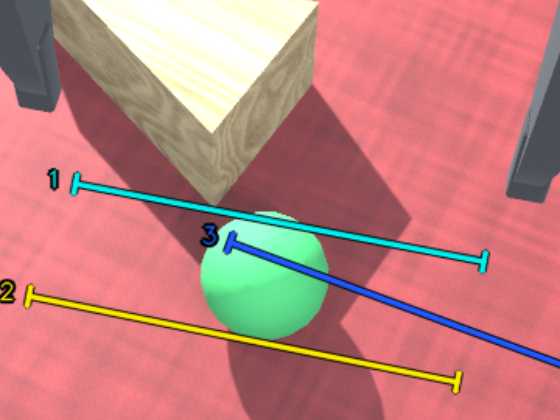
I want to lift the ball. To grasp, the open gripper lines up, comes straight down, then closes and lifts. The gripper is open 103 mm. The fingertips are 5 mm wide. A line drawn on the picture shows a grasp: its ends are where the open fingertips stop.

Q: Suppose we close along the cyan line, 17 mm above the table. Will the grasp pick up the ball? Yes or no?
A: No
